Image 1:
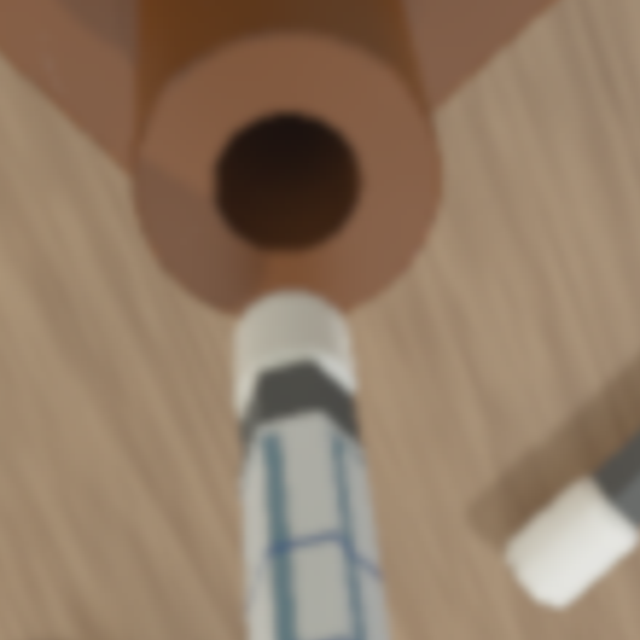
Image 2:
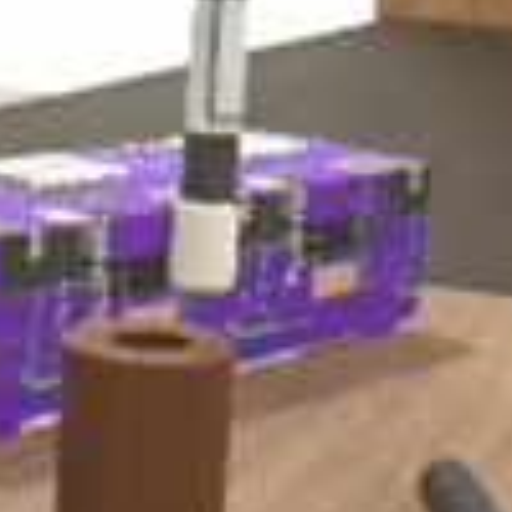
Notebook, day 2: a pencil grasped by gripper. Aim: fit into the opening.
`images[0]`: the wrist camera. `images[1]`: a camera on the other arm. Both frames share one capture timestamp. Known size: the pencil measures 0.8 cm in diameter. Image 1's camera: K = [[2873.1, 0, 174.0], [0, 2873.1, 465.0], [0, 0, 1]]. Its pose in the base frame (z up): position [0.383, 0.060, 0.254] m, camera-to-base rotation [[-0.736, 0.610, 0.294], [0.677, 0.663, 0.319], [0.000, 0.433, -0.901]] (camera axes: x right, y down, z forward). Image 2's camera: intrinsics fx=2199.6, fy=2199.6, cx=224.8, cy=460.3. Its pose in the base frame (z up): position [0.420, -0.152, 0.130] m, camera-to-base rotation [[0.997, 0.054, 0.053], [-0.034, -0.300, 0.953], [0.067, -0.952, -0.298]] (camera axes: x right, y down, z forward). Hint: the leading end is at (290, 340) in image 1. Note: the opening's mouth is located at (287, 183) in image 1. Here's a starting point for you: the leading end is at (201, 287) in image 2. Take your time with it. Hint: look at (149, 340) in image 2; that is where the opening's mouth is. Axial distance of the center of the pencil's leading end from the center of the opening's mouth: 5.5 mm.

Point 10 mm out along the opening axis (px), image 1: (292, 234)
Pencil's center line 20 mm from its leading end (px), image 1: (302, 463)
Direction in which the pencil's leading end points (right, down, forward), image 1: [0.00, -0.43, 0.90]
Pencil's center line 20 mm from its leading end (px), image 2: (211, 133)
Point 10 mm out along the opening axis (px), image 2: (154, 262)
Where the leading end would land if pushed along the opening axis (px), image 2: (199, 329)
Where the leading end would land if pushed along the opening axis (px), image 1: (288, 310)
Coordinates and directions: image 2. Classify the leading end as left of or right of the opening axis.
Right
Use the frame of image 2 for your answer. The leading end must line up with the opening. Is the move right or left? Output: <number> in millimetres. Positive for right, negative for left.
-6.2
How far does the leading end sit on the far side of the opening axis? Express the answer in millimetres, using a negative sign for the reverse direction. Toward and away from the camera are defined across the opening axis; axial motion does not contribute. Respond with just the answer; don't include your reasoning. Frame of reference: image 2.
7.5
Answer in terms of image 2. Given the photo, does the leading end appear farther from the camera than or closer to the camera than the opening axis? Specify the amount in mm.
7.5 mm farther
